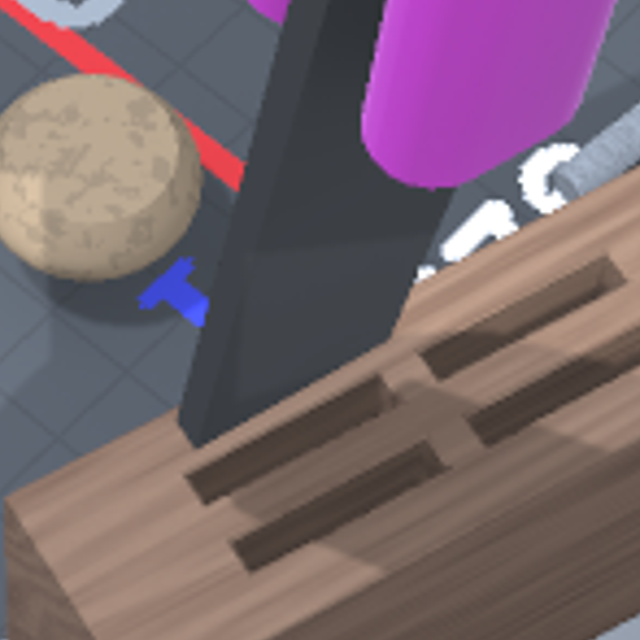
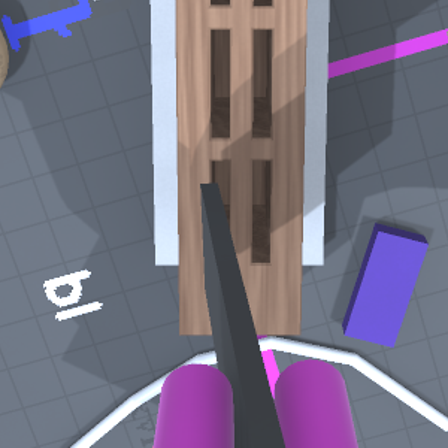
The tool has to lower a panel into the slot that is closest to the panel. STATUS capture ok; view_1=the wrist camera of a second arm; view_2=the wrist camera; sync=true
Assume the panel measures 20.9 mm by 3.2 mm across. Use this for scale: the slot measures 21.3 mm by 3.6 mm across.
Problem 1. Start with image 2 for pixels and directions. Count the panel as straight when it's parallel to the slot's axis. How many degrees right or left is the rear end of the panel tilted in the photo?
6° right.
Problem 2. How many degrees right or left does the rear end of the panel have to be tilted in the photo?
6° left.
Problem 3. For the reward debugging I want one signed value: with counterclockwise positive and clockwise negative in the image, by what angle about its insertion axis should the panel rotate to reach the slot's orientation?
-2°
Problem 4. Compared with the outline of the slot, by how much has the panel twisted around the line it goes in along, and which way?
Anticlockwise, 2°.
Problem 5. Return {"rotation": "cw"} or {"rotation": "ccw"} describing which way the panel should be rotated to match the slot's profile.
{"rotation": "cw"}
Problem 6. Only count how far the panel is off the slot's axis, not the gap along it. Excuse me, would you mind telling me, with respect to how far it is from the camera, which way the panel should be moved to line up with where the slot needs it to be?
Nearer the camera
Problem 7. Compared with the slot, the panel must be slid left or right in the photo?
Right
